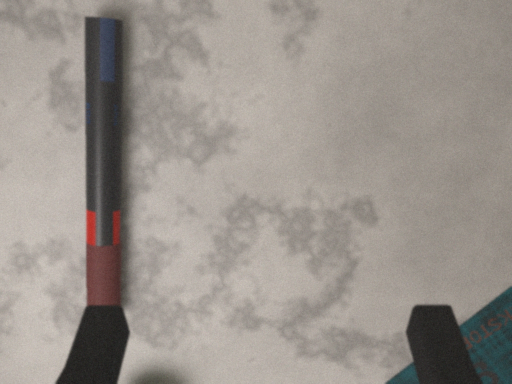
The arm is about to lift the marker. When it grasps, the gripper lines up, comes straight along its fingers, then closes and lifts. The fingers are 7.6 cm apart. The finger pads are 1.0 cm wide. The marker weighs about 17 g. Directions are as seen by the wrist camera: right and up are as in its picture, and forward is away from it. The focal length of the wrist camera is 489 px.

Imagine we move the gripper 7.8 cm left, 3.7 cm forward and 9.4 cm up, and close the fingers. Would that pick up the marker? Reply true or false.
false

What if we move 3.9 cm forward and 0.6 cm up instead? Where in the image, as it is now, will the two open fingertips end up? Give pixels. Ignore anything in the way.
[156, 273] and [373, 272]

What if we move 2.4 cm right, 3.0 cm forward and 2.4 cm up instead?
[223, 222] and [452, 221]
